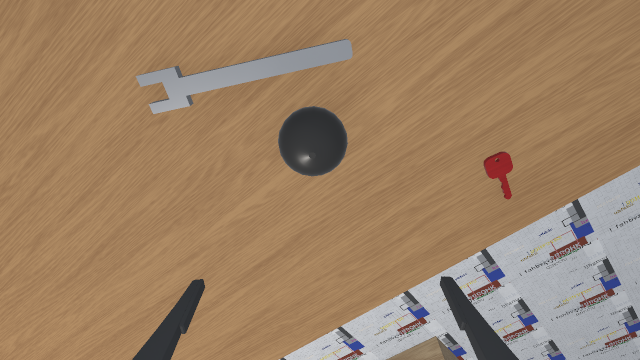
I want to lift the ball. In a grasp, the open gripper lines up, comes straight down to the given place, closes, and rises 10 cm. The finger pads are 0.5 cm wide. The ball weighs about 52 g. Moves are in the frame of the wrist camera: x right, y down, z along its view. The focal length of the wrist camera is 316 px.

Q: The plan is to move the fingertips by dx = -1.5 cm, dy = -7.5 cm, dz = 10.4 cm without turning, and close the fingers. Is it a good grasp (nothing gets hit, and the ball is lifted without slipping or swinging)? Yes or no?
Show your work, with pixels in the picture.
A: Open fingertips: (234, 144) and (370, 142)
Their height above the table: 3.1 cm
Way in: clear.
The fingers overlap it by 2.4 cm from their tips.
Width at the pads: 5.3 cm
Once gripped, the pads press on it about 10° from head-on.
Weight: about 52 g
Center of mass: (312, 141), 0.1 cm horizontally from the middle of where it's gripped
The pads can hold that.
Answer: Yes

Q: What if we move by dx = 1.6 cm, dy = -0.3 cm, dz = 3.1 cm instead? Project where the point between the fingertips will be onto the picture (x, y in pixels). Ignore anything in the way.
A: (350, 256)

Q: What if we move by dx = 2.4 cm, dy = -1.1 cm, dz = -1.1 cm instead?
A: (378, 263)

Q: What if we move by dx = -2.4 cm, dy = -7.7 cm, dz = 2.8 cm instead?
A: (276, 123)

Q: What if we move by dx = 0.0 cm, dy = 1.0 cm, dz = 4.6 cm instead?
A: (321, 273)

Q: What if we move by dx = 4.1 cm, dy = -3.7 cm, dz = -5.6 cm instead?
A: (471, 213)

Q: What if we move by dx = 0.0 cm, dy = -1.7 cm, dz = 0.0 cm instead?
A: (322, 244)

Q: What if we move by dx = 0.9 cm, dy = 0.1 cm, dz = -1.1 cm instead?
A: (343, 291)

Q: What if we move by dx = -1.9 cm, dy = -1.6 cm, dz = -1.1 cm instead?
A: (277, 250)
